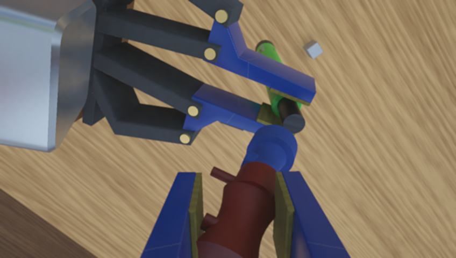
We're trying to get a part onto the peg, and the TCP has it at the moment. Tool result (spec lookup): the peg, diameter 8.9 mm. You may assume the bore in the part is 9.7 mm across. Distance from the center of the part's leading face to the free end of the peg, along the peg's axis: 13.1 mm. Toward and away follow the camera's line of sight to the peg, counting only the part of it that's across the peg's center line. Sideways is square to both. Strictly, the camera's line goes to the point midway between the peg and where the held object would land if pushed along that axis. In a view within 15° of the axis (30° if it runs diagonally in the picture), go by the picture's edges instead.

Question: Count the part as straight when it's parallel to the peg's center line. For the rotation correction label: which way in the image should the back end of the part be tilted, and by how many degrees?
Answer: Right, 18°

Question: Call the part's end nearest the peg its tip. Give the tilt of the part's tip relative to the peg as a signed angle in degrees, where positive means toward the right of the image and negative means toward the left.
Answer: +18°

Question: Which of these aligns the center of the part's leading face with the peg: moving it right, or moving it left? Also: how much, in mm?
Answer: 9 mm right

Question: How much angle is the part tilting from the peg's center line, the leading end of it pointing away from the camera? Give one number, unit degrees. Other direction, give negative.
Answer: 7

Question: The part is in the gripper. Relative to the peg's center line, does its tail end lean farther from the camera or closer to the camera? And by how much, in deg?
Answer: 7 degrees closer

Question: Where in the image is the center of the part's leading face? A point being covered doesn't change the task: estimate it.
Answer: (274, 144)

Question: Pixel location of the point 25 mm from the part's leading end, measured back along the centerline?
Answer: (256, 186)

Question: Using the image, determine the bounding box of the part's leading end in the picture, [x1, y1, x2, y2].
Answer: [252, 124, 297, 163]

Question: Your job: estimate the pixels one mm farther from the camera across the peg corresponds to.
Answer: 2.2

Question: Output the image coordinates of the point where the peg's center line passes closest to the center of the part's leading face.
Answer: (301, 141)

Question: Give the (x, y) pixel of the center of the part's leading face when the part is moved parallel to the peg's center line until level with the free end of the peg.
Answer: (270, 127)

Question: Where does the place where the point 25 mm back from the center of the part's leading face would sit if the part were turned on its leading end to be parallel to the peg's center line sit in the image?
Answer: (285, 190)
